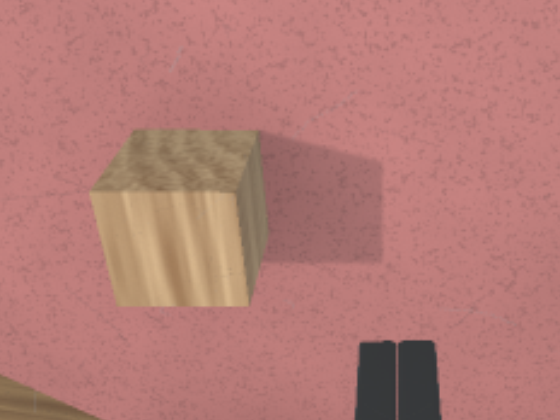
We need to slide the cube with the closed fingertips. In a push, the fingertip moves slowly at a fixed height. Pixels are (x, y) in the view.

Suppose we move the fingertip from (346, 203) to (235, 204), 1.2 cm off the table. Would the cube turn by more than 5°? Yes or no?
No
